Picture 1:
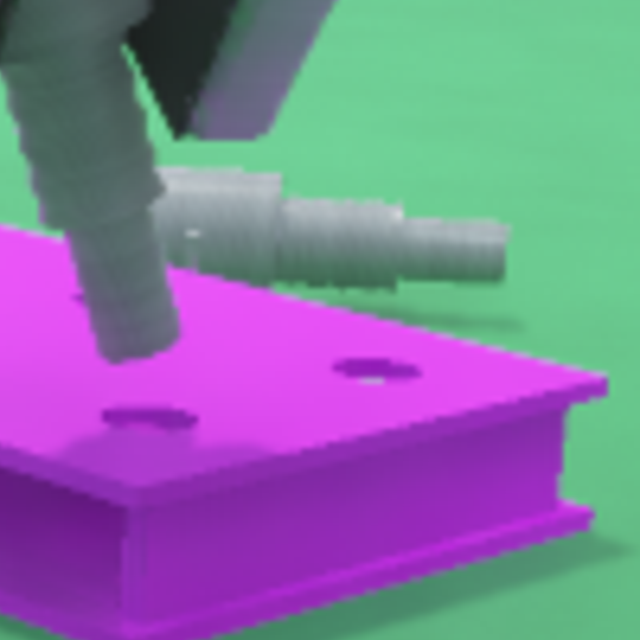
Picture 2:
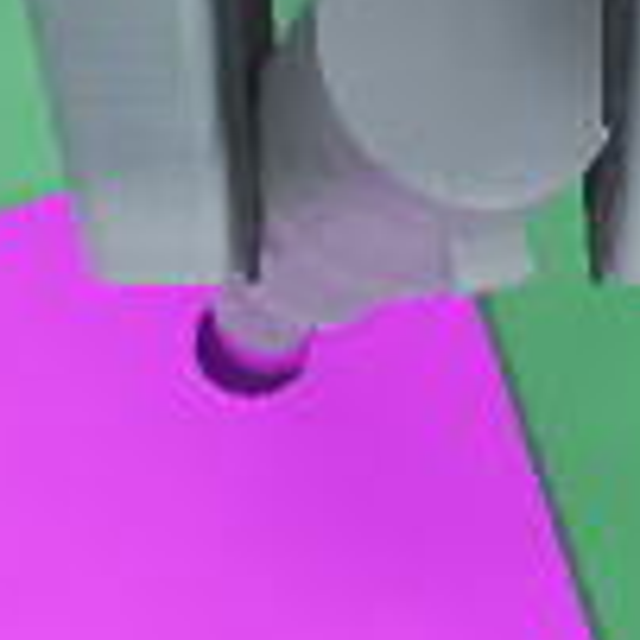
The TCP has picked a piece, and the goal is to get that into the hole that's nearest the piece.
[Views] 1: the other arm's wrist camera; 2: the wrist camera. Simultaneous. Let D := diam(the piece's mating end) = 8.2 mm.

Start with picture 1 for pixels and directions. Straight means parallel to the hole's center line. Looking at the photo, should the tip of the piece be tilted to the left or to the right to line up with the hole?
To the left.
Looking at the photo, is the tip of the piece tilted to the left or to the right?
To the right.
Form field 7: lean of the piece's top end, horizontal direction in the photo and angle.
Left, 17°
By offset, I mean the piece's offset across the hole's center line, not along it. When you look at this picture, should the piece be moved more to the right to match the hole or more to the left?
right
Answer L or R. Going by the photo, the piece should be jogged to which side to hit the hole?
R
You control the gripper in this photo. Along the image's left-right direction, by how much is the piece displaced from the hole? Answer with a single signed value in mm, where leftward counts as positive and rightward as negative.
+1 mm
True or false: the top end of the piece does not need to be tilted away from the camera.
False
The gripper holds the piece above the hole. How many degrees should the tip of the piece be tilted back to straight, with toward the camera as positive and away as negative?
+6°
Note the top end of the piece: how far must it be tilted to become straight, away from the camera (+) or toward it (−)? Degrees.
6°
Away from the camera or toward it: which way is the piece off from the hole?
toward
